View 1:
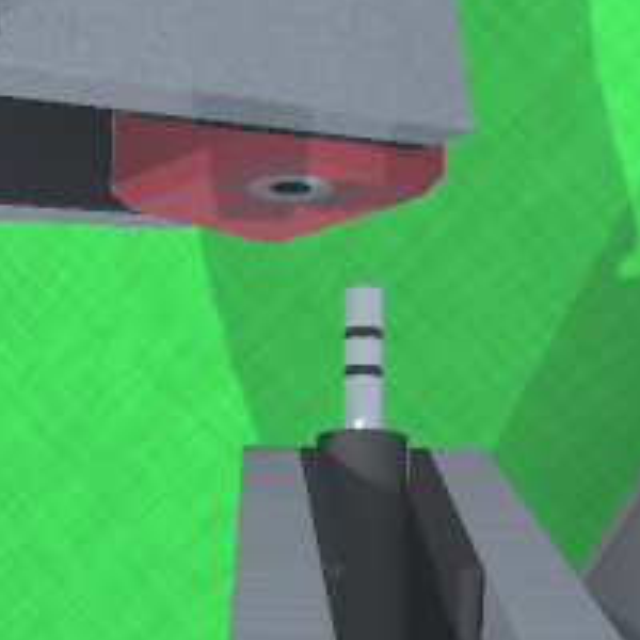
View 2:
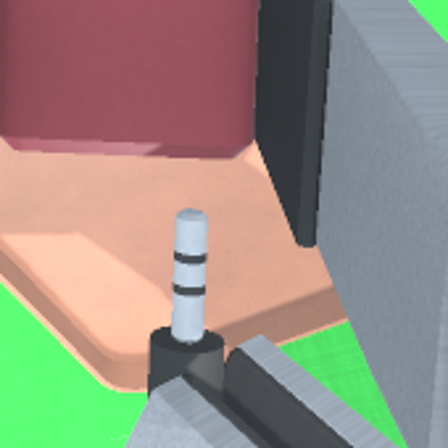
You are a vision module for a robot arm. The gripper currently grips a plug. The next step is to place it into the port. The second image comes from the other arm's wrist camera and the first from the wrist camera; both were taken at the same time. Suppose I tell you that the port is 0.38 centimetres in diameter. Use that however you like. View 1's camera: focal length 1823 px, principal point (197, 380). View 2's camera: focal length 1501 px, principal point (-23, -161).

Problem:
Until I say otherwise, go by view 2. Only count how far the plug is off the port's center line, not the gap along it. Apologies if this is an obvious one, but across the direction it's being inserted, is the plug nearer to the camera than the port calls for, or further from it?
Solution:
further
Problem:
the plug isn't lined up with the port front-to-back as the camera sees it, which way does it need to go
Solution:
forward, toward the camera
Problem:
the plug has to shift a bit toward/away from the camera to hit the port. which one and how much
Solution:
toward, 5.4 mm
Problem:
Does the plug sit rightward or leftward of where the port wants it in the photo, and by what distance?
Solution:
Rightward, 3.9 mm
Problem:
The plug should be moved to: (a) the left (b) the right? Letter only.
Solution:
a
